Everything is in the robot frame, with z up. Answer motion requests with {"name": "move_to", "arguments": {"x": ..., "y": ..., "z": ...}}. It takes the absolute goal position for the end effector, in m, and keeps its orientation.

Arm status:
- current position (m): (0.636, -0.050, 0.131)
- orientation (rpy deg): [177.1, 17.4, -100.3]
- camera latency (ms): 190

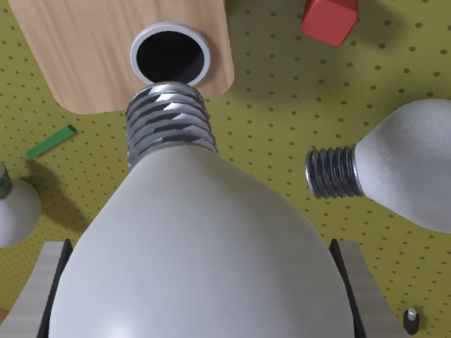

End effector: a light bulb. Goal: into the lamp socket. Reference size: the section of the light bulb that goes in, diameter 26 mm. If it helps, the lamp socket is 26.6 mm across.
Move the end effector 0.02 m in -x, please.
{"name": "move_to", "arguments": {"x": 0.616, "y": -0.050, "z": 0.131}}
